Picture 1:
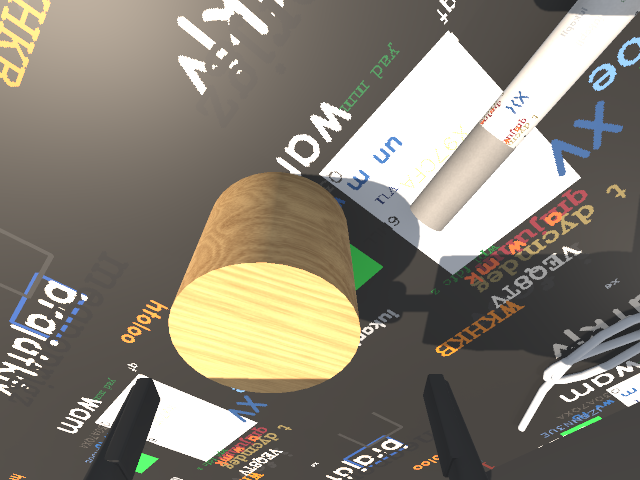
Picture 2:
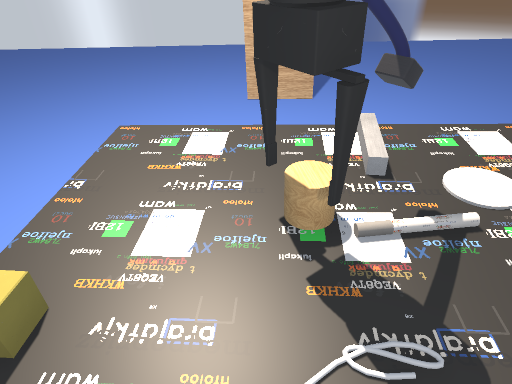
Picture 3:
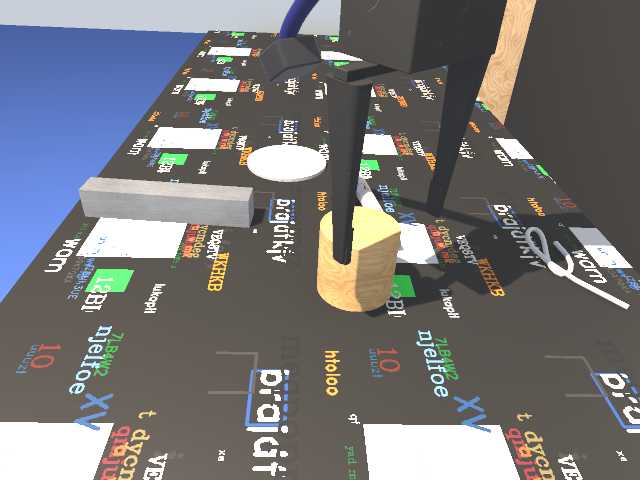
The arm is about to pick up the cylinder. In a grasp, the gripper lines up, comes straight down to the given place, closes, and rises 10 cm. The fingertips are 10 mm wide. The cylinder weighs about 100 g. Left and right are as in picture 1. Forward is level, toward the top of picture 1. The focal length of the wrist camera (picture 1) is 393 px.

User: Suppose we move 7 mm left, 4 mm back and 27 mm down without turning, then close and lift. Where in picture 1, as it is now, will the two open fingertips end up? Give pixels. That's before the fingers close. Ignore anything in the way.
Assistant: (162, 337) and (390, 334)

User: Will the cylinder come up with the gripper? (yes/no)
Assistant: no

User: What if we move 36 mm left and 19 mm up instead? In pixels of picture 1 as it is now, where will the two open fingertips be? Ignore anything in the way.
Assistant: (20, 444) and (323, 440)

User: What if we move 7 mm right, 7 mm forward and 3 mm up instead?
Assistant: (171, 383) and (451, 379)
